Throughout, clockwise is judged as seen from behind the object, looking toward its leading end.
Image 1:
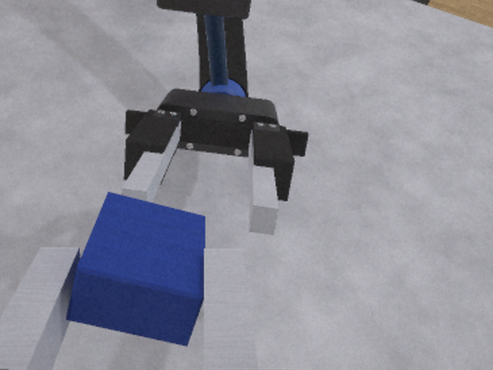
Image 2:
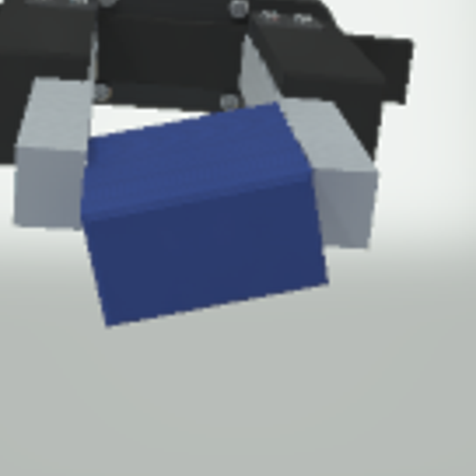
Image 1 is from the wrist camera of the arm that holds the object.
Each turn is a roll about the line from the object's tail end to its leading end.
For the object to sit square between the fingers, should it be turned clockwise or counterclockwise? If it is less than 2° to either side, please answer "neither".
counterclockwise
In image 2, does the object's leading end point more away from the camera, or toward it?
toward
